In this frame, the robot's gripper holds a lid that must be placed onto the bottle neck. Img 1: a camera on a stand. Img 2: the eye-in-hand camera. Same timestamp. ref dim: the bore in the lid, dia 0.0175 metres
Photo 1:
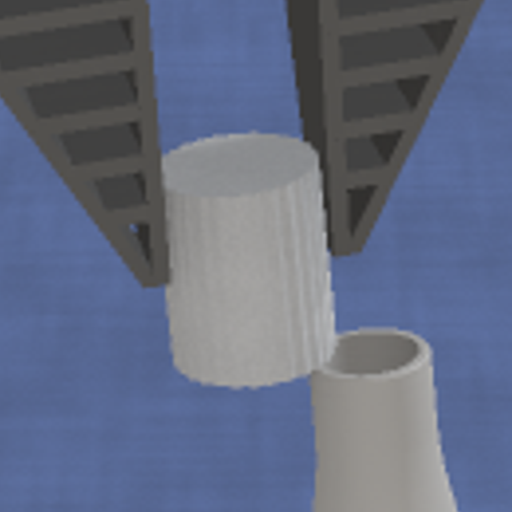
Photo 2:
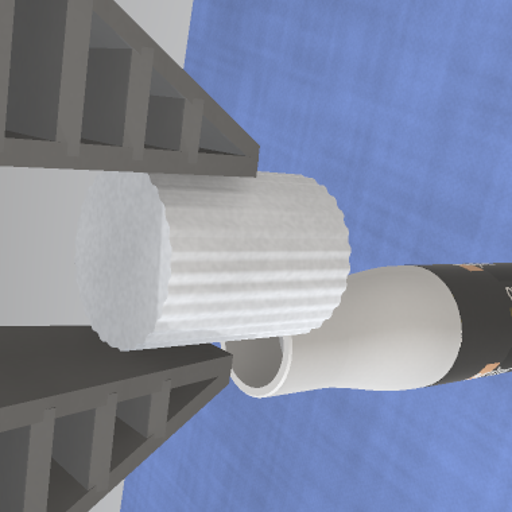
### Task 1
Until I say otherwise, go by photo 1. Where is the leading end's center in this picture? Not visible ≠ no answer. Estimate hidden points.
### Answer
(254, 352)
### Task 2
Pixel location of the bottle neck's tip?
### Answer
(368, 353)
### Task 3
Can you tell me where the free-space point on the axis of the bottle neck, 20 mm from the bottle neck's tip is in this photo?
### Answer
(355, 215)
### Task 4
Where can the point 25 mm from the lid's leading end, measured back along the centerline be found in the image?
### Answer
(236, 180)
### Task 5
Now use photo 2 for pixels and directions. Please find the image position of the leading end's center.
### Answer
(292, 254)
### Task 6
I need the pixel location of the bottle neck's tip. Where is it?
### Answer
(252, 341)
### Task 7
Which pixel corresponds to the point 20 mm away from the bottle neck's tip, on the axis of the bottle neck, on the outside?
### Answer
(135, 353)
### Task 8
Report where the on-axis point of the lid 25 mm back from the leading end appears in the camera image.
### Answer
(135, 255)
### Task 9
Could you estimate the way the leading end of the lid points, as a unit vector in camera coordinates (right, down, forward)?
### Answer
[0.77, -0.01, 0.64]
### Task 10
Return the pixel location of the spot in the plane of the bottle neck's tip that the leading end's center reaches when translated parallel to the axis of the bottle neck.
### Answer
(293, 254)
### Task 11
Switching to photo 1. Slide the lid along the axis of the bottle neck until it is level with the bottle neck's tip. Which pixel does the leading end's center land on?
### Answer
(255, 353)
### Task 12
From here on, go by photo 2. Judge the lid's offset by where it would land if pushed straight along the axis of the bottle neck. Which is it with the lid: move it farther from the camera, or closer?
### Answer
Move it farther from the camera, 9.8 mm.
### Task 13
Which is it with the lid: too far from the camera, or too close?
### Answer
Too close to the camera, 9.8 mm.
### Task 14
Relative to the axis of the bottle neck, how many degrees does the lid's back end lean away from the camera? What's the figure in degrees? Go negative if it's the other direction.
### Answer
0.0
